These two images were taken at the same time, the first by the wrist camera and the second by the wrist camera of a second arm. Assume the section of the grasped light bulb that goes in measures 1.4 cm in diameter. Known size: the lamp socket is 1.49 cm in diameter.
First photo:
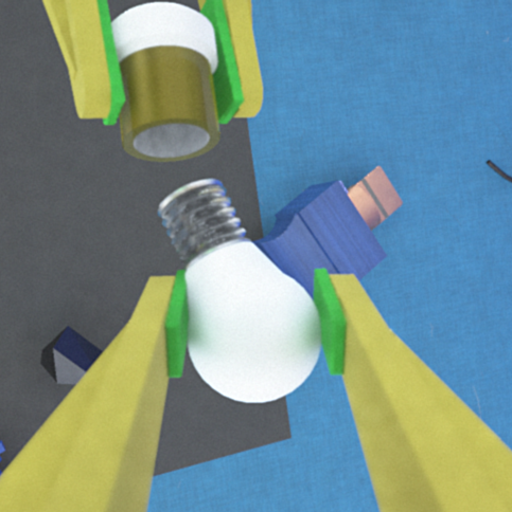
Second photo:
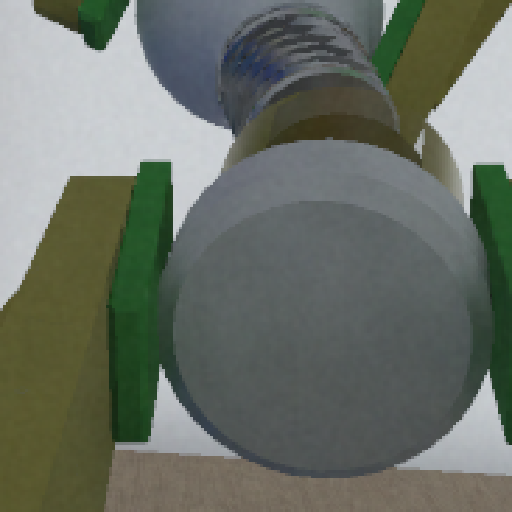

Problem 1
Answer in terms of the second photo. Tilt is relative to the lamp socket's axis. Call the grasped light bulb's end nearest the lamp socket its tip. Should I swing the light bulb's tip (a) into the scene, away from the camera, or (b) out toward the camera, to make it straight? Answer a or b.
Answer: b

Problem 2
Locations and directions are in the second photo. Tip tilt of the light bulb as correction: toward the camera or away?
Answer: As correction, the tip should be tilted 5° toward the camera.

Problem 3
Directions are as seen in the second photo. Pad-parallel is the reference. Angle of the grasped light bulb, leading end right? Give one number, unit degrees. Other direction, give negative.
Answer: +24

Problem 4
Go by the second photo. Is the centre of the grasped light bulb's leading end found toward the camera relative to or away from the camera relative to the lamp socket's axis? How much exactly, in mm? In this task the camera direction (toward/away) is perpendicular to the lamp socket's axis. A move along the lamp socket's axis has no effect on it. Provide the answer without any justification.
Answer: toward, 0.7 mm

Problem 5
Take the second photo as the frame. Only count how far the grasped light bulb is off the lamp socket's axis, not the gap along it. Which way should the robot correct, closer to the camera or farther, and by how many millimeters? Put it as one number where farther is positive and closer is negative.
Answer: +0.7 mm

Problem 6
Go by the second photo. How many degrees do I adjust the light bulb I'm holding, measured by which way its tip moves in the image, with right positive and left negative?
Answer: -17°

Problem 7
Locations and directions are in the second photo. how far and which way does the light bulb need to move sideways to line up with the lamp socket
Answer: 2.1 mm right
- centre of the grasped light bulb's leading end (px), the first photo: (189, 196)
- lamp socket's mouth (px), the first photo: (171, 141)
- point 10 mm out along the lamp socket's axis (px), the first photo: (177, 189)
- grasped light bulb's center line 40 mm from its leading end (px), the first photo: (279, 386)
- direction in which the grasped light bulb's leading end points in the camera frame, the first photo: [-0.42, -0.89, 0.20]
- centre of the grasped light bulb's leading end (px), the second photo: (323, 141)
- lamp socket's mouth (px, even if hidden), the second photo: (340, 204)
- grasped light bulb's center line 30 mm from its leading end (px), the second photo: (259, 7)
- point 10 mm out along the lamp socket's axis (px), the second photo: (346, 160)
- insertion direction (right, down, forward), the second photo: [-0.06, 0.36, -0.93]
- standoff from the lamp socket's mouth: 11.9 mm
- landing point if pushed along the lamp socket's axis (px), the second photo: (314, 192)
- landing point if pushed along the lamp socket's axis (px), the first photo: (182, 139)
